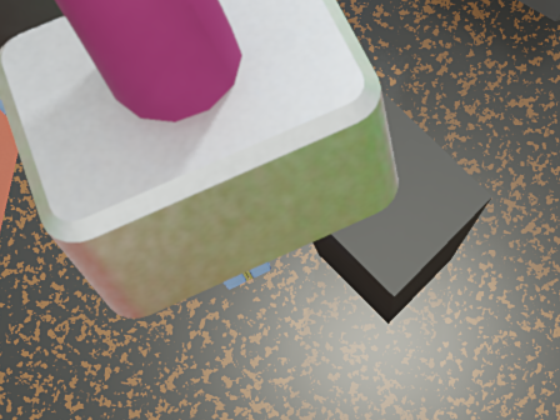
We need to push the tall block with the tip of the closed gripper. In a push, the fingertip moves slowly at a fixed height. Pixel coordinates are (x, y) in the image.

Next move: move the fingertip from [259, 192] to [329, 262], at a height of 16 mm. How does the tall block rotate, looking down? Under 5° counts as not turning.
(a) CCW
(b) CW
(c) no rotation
a
